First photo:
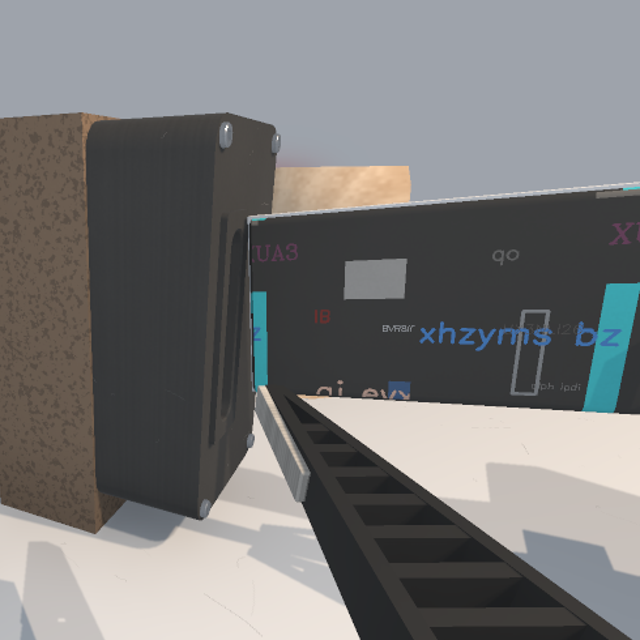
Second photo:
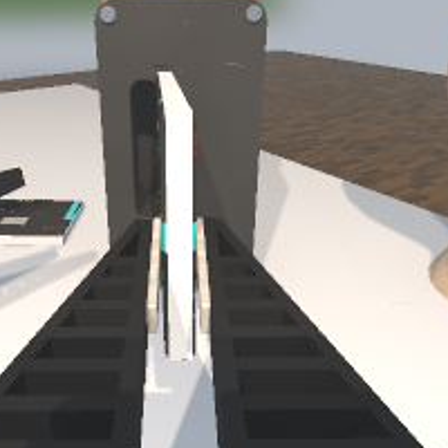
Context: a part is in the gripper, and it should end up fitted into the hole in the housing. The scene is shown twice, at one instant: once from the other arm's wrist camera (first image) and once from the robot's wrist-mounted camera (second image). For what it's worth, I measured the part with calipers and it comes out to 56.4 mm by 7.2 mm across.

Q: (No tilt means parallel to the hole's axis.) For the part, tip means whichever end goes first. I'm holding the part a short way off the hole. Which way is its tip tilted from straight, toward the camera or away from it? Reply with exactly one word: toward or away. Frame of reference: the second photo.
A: away
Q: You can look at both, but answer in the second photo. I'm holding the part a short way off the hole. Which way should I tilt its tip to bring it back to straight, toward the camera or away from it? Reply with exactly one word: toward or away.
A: toward
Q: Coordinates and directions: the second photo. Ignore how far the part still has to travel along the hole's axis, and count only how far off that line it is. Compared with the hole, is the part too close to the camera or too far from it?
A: Too close
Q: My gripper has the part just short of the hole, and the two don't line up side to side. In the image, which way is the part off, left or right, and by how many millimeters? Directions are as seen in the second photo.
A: Right, 8 mm
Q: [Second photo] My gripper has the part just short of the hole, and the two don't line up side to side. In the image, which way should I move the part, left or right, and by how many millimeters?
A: Left, 8 mm
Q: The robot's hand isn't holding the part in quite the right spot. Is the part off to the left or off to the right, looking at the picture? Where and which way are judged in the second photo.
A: It's off to the right.
